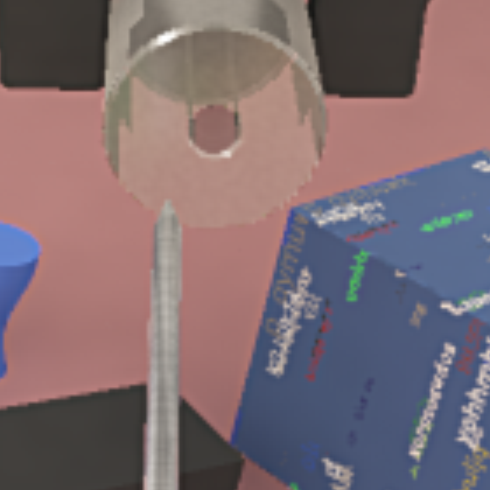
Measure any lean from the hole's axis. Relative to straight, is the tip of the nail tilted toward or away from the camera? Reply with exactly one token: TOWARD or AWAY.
TOWARD
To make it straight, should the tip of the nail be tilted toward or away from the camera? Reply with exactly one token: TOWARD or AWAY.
AWAY
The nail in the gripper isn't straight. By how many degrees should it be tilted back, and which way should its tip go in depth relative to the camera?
13°, tip away from the camera
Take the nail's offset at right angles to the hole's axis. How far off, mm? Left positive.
3.7 mm
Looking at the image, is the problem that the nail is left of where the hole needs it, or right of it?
It's left of it.
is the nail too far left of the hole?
yes
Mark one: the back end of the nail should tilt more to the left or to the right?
right
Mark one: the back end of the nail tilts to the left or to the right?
left
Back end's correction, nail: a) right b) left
a
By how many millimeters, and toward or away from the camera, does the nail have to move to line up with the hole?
2.8 mm toward the camera.
